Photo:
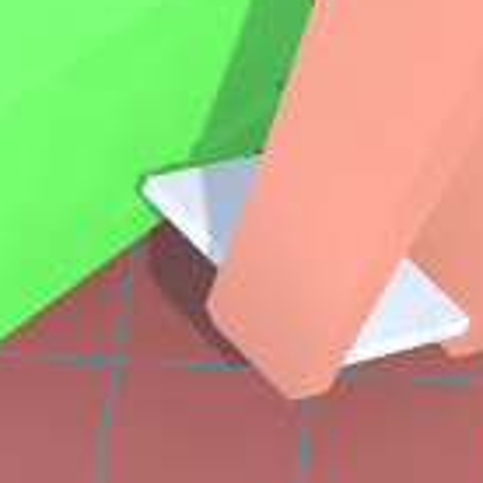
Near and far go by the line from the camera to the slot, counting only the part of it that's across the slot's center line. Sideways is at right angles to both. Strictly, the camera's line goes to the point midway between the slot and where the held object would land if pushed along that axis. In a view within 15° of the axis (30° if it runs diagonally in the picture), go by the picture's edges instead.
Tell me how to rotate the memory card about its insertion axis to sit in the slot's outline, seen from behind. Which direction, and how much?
Counterclockwise, 36 degrees
